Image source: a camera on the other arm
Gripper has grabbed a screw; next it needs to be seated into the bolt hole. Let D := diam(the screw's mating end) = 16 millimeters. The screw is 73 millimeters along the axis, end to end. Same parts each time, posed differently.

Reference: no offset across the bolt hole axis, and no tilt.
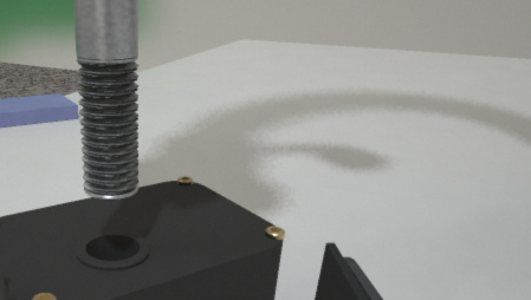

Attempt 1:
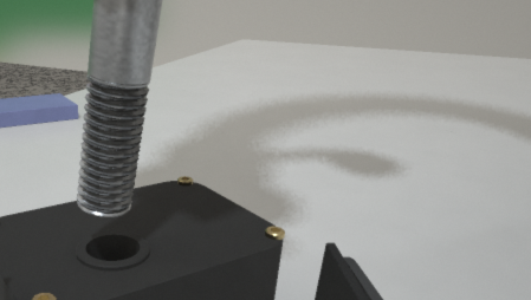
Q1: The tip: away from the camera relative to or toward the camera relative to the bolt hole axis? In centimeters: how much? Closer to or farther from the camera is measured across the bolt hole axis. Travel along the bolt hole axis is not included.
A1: toward, 0.22 cm
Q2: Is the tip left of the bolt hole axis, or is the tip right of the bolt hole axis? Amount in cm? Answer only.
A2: left, 0.22 cm
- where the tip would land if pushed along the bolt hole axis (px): (105, 251)

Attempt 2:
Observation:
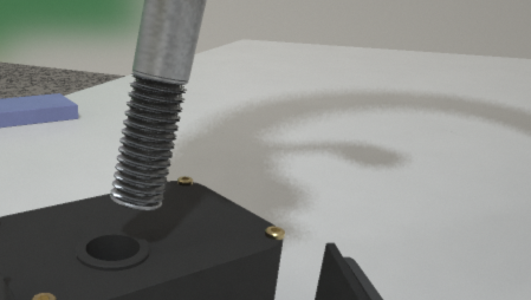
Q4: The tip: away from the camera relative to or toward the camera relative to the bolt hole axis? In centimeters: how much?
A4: away, 0.32 cm
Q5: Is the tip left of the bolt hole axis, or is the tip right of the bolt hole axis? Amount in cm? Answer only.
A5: right, 0.70 cm
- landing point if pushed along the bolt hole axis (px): (135, 241)

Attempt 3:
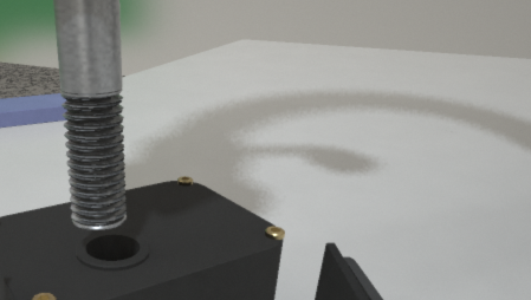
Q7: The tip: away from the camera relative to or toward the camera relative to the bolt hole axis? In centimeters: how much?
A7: toward, 0.33 cm
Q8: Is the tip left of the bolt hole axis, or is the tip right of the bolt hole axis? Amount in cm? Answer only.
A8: left, 0.36 cm
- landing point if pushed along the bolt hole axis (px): (100, 253)
